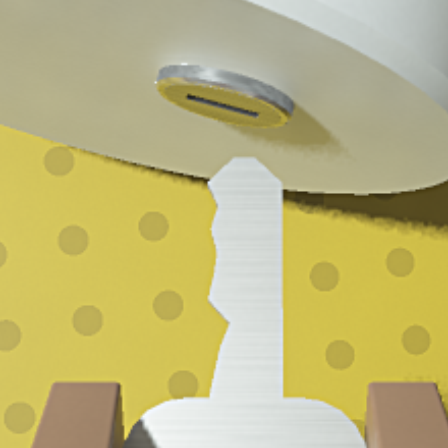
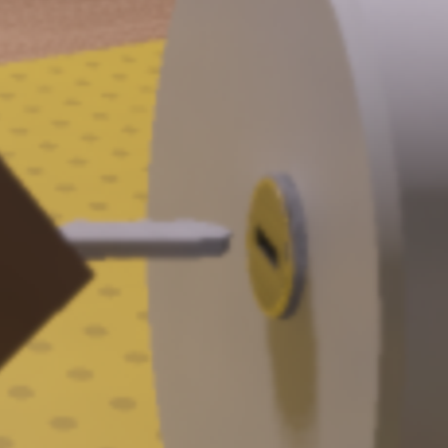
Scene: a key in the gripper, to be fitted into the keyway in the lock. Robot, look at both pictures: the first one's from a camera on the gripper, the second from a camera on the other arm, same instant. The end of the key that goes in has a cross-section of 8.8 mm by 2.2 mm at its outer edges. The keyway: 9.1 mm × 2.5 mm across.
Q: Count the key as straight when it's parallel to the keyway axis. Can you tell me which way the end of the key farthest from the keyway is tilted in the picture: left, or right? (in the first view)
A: Right

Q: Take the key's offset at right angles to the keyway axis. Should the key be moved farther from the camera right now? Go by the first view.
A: Yes

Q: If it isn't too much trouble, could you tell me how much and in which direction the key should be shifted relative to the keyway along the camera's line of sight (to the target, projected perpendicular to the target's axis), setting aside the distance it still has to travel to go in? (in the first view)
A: 2.8 mm away from the camera

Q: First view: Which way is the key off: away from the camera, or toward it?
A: toward

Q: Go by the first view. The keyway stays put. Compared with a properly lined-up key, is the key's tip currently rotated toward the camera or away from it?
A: The tip is rotated 6° away from the camera.

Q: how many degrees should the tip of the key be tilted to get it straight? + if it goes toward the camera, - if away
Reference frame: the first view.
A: +6°

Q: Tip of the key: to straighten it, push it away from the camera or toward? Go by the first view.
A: Toward

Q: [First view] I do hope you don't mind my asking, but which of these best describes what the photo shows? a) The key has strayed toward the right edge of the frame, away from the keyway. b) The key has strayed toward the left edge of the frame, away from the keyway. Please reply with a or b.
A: a
